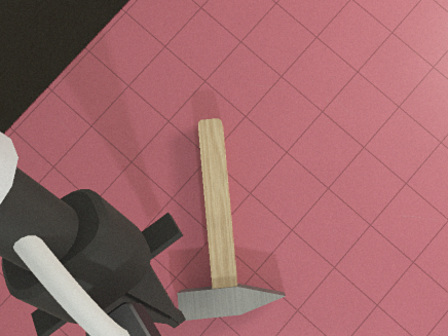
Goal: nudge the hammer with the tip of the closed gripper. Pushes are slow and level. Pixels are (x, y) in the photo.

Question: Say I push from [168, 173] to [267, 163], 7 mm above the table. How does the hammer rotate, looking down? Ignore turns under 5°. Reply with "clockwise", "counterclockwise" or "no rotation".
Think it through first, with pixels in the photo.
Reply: In the photo, it goes mostly right.
The center of mass is at [222, 290].
The push's line passes above the center of mass.
Pushing right, above the center of mass, turns it clockwise.
Answer: clockwise
